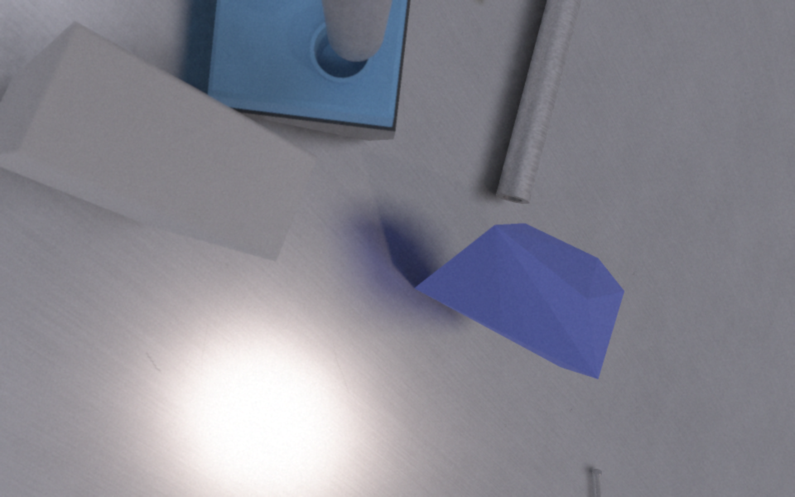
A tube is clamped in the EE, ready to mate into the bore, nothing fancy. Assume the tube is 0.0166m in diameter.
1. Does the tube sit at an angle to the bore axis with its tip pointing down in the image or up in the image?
Up
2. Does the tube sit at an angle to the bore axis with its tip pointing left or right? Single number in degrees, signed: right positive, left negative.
-2
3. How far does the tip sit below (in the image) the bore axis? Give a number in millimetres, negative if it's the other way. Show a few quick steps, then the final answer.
Tip at (355, 32), bore at (341, 49)
Gap along the axis ≈ 11.6 mm
Pushed straight in, it lands at (356, 43)
Its miss has a component of 6.7 px up in the image
Scale that way ≈ 3.27 px/mm
Offset = 6.7 / 3.27 = 2.0 mm
Answer: -2.0
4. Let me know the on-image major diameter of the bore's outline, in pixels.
57
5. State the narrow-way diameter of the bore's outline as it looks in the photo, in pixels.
55
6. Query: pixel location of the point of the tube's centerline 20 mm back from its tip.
(356, 14)
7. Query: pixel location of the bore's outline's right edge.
(369, 50)
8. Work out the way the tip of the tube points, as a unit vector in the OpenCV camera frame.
[-0.07, -0.11, 0.99]
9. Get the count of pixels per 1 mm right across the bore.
3.2
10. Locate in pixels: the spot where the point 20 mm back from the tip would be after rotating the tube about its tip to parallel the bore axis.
(353, 10)
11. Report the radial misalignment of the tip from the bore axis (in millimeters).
5.1
